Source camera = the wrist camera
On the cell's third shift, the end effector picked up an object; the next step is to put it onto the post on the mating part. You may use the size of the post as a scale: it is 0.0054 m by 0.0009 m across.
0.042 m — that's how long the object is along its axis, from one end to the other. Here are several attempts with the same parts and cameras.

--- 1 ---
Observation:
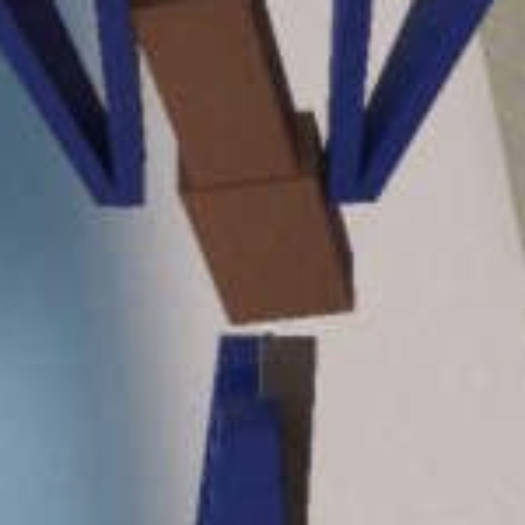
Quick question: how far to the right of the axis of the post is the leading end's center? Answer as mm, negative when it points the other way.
0.1

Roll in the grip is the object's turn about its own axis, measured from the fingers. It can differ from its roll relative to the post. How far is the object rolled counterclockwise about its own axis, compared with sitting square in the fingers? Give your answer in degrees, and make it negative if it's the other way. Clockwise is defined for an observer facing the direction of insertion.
0
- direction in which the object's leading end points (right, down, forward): [0.19, 0.51, 0.84]

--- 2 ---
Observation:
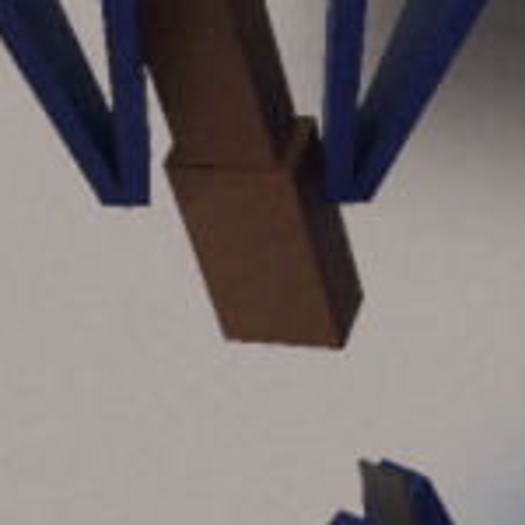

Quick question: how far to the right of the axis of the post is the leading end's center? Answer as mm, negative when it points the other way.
-4.0

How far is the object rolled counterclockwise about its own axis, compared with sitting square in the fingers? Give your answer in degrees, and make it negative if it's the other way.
-19
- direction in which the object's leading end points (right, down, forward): [0.23, 0.68, 0.69]

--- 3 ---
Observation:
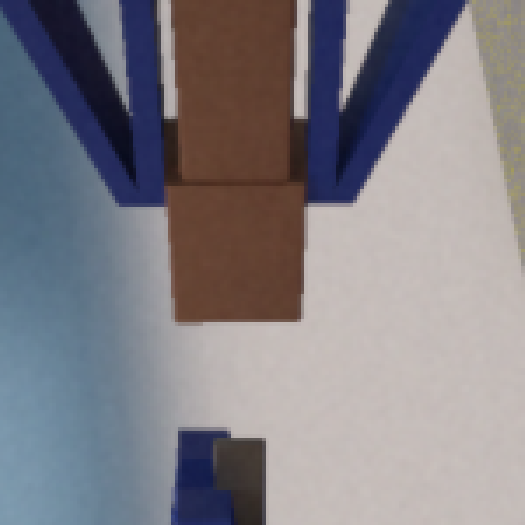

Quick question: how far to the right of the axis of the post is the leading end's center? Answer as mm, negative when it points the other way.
0.0

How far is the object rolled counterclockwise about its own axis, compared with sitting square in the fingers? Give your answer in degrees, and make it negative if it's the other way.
0
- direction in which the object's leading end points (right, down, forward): [-0.01, 0.52, 0.85]

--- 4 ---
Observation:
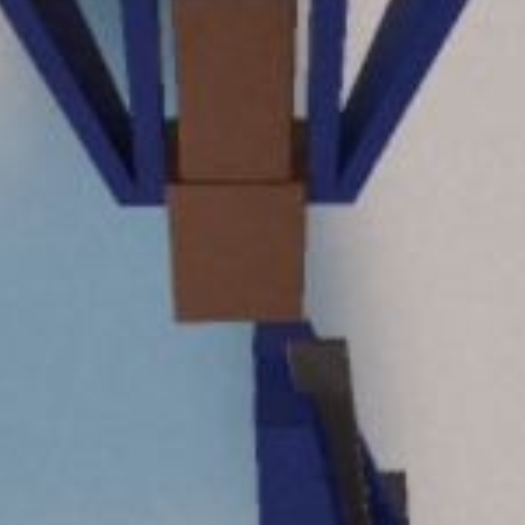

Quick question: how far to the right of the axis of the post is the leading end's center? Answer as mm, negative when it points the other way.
-6.0

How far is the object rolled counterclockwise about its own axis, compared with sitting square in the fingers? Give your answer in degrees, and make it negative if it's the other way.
0
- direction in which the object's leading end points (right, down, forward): [-0.01, 0.52, 0.85]

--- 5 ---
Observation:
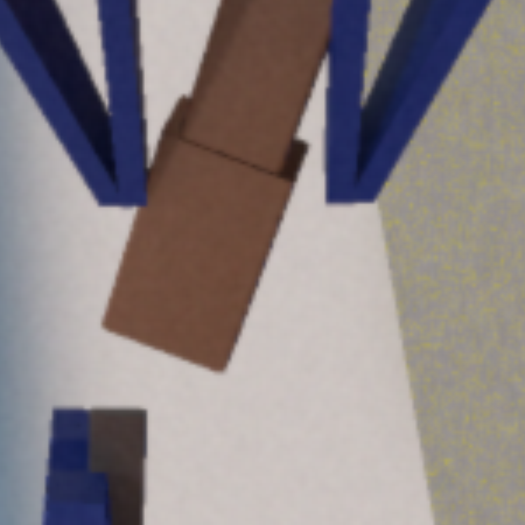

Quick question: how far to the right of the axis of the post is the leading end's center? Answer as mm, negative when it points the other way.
4.4

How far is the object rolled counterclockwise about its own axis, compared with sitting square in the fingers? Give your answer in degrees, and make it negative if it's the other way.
-14
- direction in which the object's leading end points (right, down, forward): [-0.29, 0.75, 0.59]

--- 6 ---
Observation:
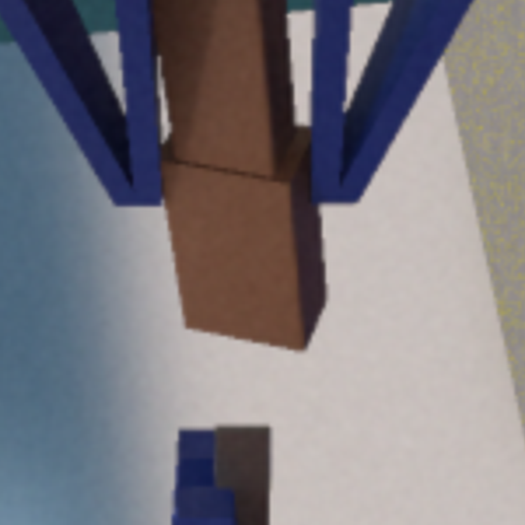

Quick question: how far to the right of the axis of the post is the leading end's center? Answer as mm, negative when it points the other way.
1.3

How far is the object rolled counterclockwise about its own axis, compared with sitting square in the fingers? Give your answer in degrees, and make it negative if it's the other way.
-20
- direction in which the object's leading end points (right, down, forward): [0.07, 0.65, 0.76]

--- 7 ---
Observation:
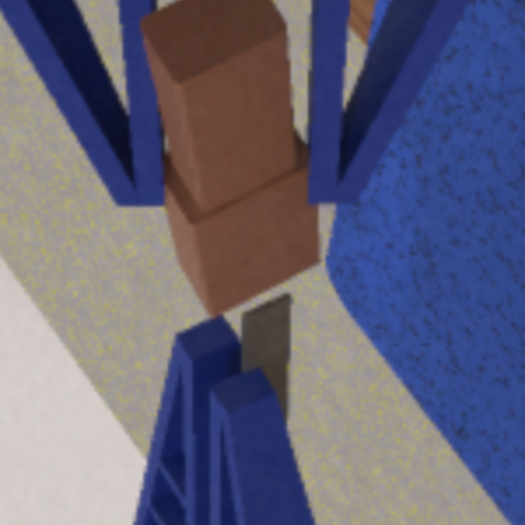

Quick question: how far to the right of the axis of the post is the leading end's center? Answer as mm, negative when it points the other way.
-1.6

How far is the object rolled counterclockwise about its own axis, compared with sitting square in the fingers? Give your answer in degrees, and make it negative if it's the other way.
27
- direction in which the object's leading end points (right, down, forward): [0.05, 0.35, 0.94]

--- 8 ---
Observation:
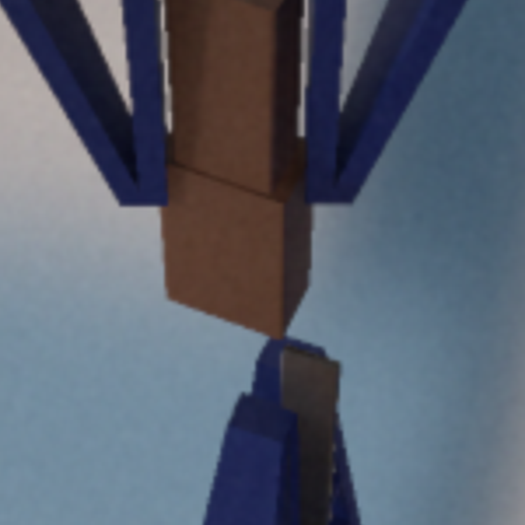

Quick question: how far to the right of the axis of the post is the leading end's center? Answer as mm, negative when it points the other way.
-6.6

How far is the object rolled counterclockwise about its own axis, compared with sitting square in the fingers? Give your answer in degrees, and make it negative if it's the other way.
-24
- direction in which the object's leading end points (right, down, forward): [-0.01, 0.52, 0.85]
